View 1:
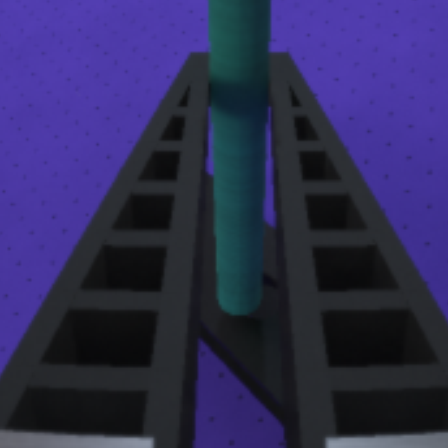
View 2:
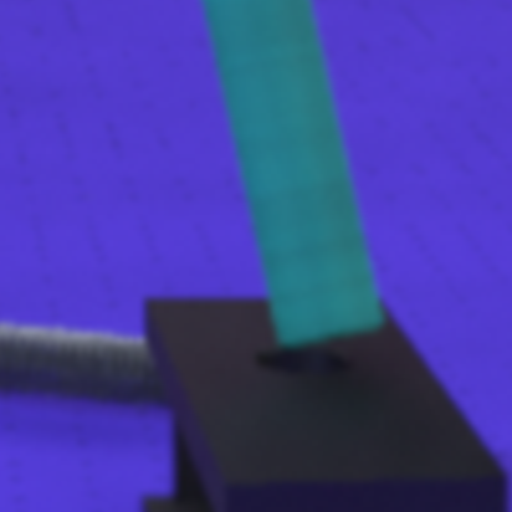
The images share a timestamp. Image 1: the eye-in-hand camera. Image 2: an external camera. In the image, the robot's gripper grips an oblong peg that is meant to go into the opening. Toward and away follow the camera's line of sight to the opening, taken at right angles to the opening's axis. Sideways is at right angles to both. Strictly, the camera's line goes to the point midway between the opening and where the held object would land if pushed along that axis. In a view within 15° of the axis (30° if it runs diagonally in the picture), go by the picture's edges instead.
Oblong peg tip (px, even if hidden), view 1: (239, 291)
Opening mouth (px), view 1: (258, 294)
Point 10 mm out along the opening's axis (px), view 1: (245, 270)
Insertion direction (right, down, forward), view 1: [0.31, 0.74, 0.60]
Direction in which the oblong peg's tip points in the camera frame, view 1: [0.00, 0.73, 0.68]
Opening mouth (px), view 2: (303, 359)
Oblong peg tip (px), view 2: (333, 338)
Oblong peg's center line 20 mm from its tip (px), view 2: (295, 171)
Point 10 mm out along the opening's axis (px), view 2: (305, 275)
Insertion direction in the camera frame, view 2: [-0.05, 0.98, 0.17]
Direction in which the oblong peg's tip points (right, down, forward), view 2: [0.22, 0.98, 0.01]
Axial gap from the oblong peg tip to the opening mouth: 2.9 mm
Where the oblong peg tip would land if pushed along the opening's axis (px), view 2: (332, 362)
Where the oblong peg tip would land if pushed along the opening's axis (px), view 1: (243, 298)

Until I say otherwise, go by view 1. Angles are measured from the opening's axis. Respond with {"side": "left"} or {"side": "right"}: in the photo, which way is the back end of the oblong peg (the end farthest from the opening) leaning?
{"side": "right"}

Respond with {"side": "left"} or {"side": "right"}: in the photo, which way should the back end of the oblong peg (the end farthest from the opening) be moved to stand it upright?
{"side": "left"}

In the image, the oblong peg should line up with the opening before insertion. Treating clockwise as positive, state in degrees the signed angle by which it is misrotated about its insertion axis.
+37°

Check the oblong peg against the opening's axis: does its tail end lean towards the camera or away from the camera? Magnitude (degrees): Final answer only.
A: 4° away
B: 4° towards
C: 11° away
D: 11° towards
D
